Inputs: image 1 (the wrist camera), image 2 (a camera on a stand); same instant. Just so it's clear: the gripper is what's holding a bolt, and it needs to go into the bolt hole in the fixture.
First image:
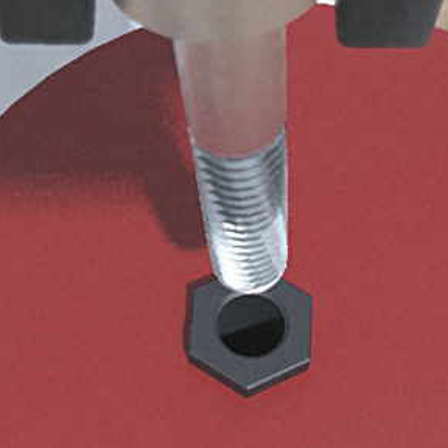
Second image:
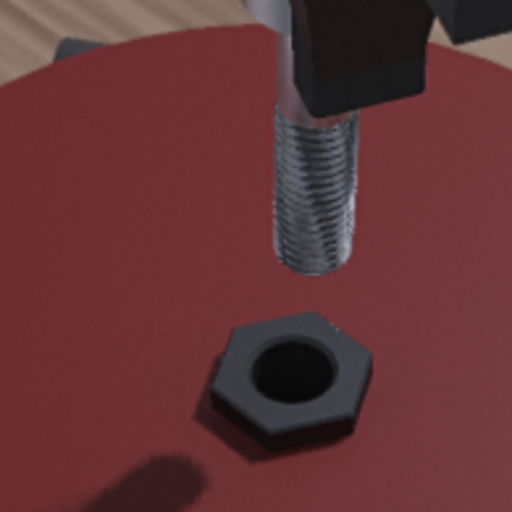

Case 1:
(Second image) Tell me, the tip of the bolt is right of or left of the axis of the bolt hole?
right
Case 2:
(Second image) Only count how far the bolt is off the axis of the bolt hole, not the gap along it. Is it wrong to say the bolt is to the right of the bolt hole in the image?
No
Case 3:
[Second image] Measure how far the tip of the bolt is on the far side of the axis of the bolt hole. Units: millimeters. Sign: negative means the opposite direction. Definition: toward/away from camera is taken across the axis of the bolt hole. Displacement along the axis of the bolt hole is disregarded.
0
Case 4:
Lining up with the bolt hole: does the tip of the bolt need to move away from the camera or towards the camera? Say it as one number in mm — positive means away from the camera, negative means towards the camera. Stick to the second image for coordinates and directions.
0
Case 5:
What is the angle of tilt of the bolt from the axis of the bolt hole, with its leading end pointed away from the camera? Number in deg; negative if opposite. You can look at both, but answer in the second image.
5
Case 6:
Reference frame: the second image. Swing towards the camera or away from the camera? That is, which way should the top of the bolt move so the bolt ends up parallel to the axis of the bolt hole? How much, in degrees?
away, 5 deg
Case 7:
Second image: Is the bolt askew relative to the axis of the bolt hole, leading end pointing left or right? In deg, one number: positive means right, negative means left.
-1
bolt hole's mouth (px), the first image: (251, 323)
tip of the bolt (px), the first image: (249, 261)
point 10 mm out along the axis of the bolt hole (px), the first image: (254, 293)
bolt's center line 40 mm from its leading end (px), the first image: (226, 11)
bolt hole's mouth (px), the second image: (292, 369)
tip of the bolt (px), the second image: (312, 247)
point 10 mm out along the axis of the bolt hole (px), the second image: (290, 318)
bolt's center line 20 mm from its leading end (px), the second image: (316, 141)
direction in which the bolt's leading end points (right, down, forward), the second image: [-0.01, 0.57, 0.83]
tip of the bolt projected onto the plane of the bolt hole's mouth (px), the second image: (314, 371)
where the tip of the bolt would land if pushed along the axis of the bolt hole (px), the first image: (242, 338)
